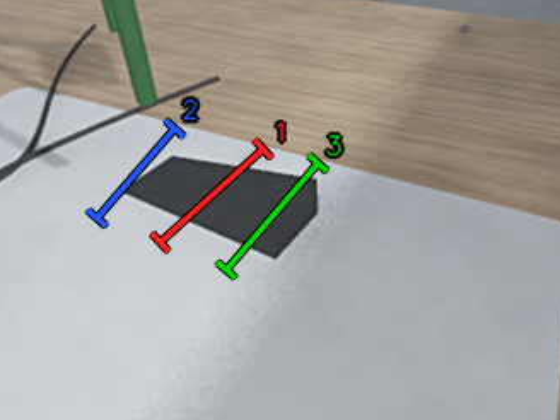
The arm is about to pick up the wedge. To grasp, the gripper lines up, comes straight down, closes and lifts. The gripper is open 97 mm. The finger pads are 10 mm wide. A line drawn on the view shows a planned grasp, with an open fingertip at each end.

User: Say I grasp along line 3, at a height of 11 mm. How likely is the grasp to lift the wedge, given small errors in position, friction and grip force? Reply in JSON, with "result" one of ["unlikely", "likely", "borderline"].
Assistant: {"result": "likely"}
